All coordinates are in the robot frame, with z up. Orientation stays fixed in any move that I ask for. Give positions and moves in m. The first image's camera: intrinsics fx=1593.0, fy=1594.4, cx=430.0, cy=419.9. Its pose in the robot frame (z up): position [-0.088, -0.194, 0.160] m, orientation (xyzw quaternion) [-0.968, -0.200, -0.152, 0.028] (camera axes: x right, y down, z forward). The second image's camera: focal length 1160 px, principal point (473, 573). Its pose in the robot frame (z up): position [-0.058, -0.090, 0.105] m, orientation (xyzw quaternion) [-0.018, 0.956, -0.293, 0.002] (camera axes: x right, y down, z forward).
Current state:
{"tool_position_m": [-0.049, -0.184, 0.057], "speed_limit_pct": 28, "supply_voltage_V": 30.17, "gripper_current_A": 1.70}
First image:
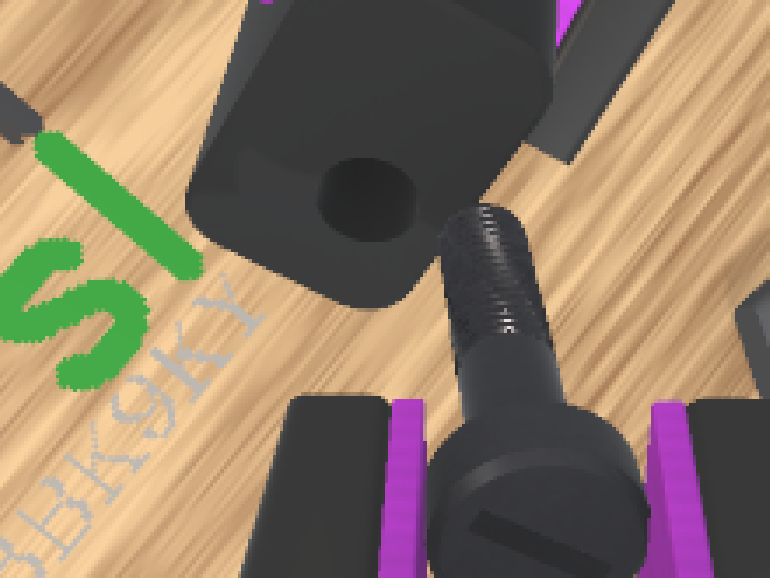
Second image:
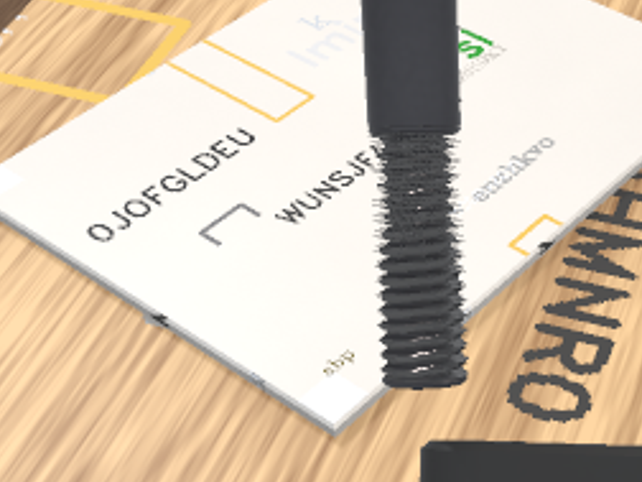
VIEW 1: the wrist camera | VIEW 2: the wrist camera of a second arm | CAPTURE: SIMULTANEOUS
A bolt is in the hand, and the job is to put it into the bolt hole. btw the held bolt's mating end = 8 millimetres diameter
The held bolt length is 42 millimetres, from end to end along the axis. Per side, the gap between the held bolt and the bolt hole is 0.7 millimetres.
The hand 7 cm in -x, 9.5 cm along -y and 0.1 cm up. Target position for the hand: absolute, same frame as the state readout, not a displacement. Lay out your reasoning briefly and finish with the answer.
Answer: Now at [-0.049, -0.184, 0.057]
Move by [-0.070, -0.095, 0.001]
x: -0.049 - 0.070 = -0.119
y: -0.184 - 0.095 = -0.279
z: 0.057 + 0.001 = 0.058
So: [-0.119, -0.279, 0.058]
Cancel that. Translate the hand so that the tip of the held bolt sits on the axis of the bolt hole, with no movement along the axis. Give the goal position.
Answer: [-0.058, -0.187, 0.053]
